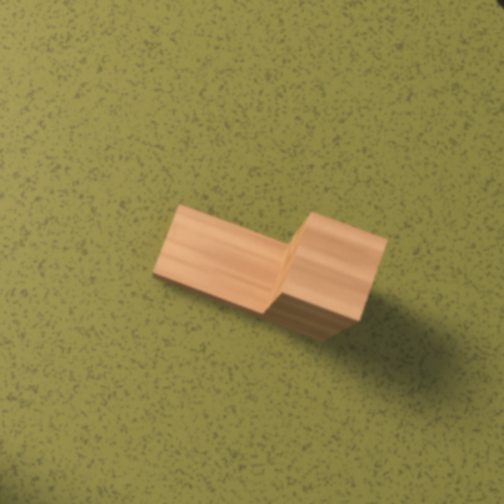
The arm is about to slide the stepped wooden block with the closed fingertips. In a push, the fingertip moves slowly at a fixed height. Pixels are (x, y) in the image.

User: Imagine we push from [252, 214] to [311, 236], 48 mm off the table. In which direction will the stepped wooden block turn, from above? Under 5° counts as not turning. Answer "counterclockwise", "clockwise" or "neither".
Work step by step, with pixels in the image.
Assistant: In the image, it goes mostly right.
The center of mass is at [291, 276]. Projected to the push's height, it's at [300, 266].
The push's line passes above the center of mass.
Pushing right, above the center of mass, turns it clockwise.
Answer: clockwise
